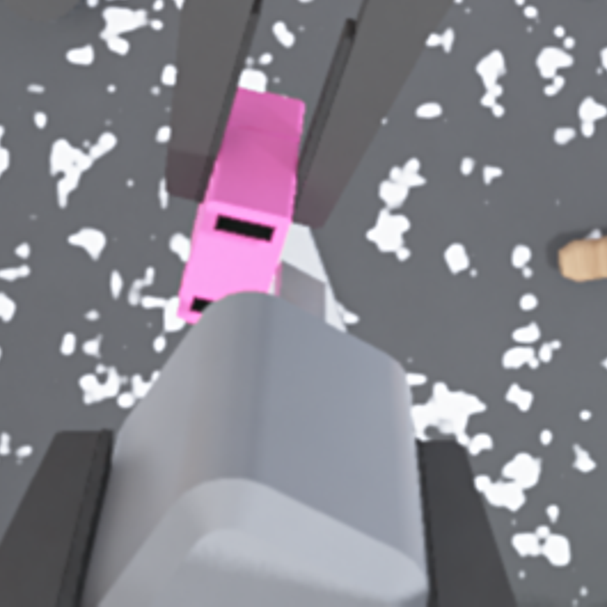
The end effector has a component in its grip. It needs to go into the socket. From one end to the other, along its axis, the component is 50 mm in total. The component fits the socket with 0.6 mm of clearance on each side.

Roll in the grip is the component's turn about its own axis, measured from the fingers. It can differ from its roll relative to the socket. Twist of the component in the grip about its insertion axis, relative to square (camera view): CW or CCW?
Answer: CW
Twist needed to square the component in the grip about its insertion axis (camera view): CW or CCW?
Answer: CCW
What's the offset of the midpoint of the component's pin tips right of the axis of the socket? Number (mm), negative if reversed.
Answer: 5.6
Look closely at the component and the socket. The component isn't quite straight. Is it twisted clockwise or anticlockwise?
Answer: clockwise
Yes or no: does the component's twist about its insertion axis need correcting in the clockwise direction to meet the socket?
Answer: No
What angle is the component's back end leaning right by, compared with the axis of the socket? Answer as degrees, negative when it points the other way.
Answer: 1
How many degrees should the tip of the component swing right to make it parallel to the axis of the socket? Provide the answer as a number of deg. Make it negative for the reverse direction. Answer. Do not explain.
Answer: 1
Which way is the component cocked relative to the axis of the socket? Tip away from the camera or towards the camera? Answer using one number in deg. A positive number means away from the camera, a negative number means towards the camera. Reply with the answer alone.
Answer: 5
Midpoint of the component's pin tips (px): [272, 314]
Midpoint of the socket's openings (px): [232, 269]
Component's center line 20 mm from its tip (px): [264, 422]
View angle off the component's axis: 33 degrees
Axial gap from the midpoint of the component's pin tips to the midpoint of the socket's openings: 7.2 mm
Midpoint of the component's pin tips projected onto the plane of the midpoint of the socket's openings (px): [276, 276]
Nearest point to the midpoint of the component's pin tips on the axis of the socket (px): [225, 306]
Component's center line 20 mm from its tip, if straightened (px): [257, 436]
